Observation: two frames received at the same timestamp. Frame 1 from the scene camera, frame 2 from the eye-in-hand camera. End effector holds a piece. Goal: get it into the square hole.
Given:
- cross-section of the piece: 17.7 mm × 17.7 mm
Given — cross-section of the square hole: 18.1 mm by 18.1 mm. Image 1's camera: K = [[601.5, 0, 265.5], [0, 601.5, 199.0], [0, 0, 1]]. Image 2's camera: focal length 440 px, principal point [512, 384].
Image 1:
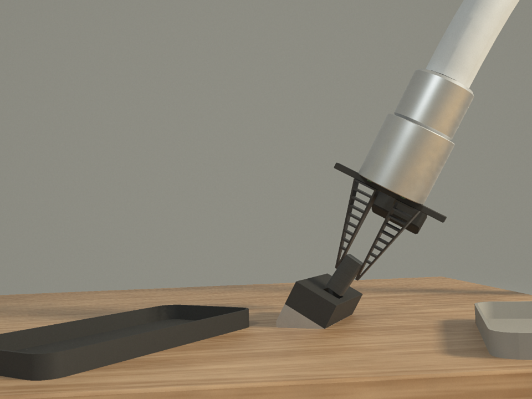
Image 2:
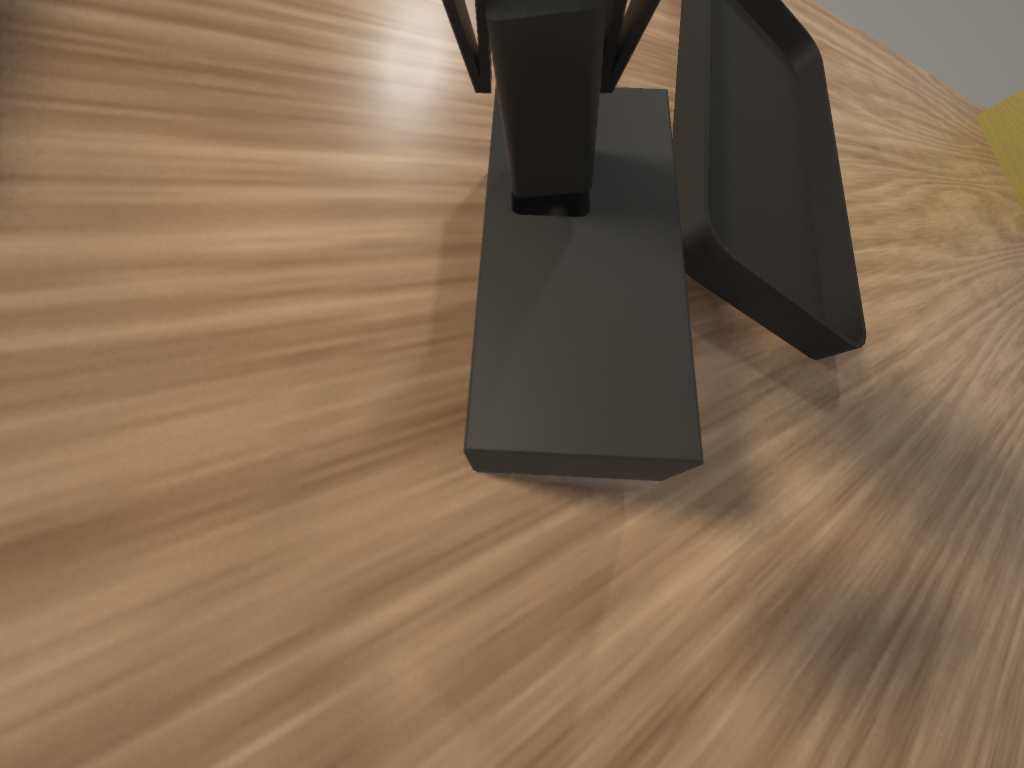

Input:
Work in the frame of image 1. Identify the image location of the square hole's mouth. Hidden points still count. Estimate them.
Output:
[333, 293]
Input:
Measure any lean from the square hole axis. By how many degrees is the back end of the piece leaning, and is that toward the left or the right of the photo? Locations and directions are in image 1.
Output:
7°, toward the right.
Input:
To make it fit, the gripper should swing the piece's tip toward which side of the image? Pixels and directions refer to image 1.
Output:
Right
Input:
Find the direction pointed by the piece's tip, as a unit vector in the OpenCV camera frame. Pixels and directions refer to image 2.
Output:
[0.11, 0.30, 0.95]
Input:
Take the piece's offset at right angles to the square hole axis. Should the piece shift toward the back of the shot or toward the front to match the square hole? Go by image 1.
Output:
Toward the back
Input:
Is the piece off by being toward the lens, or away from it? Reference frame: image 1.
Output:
Toward the lens, 2 mm.
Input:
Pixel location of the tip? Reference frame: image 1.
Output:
[335, 289]
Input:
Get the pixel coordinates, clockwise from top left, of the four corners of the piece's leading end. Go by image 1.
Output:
[325, 285], [329, 283], [344, 294], [340, 296]
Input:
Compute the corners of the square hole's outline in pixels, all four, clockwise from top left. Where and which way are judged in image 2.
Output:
[514, 153], [589, 156], [589, 217], [510, 214]
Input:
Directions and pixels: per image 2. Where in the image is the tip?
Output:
[551, 163]
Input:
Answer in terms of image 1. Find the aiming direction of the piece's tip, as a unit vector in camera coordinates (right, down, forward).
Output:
[-0.53, 0.84, 0.15]
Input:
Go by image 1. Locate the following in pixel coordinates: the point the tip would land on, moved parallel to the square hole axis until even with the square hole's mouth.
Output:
[333, 293]
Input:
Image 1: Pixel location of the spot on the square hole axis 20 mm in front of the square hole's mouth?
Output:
[342, 275]
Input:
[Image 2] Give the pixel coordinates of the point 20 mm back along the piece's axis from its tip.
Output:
[548, 78]
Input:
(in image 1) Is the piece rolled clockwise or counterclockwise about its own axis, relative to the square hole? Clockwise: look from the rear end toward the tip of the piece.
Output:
counterclockwise
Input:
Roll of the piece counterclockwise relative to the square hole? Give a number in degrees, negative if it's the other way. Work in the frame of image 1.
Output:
3
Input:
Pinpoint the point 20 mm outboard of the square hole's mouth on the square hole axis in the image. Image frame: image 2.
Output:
[559, 105]
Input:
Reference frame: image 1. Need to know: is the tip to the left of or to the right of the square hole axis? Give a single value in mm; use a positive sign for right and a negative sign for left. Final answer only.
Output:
0
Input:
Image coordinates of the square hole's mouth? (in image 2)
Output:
[550, 184]
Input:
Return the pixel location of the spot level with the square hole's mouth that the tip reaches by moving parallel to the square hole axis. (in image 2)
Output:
[549, 177]
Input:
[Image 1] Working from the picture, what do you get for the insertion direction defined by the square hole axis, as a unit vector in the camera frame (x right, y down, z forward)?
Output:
[-0.43, 0.89, 0.15]
